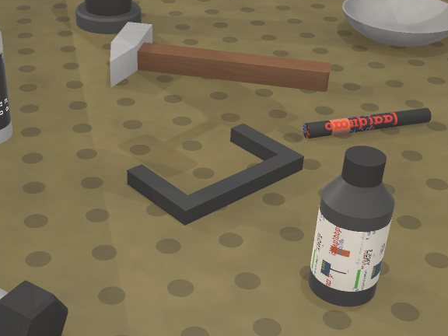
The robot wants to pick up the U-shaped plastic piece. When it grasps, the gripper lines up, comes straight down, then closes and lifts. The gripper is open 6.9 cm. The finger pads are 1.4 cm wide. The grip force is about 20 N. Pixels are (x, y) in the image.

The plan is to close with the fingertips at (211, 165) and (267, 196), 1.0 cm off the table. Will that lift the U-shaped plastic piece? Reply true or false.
true
